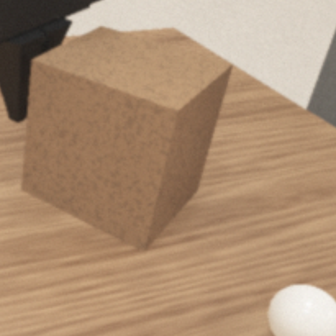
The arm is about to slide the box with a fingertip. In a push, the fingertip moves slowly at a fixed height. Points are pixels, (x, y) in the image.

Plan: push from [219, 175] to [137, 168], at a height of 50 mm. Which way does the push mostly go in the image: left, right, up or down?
left

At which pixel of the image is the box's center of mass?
[121, 130]

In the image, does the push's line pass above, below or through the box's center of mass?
Below it

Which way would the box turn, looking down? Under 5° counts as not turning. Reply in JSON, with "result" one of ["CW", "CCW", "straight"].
{"result": "CW"}
